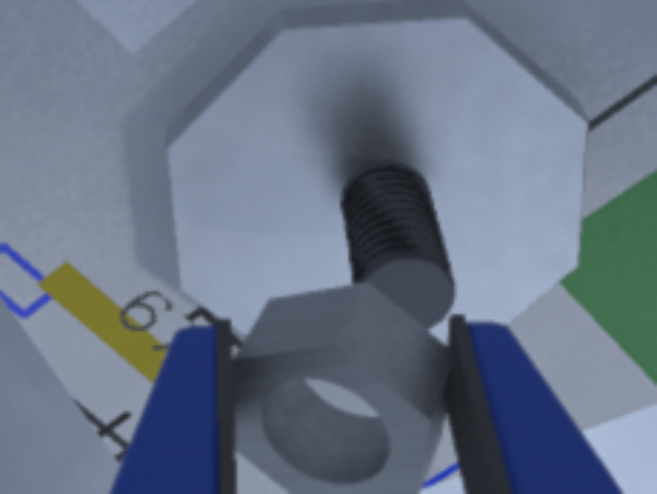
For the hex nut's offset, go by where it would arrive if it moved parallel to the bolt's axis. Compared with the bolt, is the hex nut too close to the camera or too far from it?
Too close
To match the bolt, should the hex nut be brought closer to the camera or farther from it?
Farther
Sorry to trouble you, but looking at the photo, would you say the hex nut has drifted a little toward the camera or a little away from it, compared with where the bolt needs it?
toward
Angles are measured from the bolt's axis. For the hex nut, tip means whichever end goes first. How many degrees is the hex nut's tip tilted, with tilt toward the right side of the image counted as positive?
23°
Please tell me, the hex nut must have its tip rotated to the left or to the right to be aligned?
To the left.
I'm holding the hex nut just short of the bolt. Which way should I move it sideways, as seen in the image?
Right.
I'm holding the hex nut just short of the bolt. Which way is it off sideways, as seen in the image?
Left.
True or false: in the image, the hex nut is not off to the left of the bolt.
False
